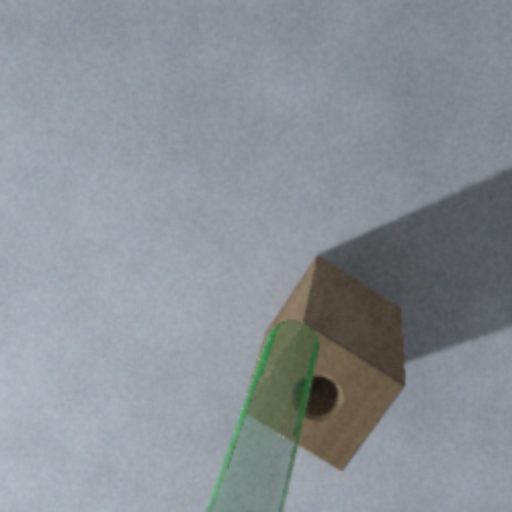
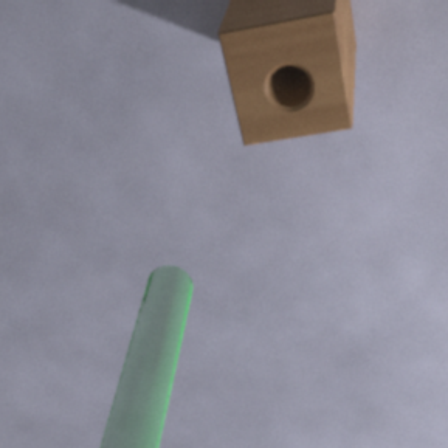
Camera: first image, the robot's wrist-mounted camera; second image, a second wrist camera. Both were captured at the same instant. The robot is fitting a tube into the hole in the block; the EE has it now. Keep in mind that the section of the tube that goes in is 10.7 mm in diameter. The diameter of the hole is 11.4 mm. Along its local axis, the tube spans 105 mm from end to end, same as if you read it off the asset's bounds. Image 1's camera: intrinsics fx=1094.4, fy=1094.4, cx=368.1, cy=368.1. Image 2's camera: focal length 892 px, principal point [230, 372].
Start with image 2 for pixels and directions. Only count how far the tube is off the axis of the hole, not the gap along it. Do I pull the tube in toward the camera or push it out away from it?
Pull it in toward the camera, 30 mm.
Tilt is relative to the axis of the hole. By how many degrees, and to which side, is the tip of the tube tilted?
2° to the left
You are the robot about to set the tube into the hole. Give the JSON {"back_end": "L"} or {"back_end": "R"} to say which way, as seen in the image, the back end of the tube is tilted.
{"back_end": "R"}
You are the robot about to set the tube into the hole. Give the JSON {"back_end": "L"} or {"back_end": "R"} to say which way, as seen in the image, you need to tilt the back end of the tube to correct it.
{"back_end": "L"}
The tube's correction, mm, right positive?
16 mm
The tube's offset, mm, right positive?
-16 mm
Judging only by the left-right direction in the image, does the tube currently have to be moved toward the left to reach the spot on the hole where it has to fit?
No
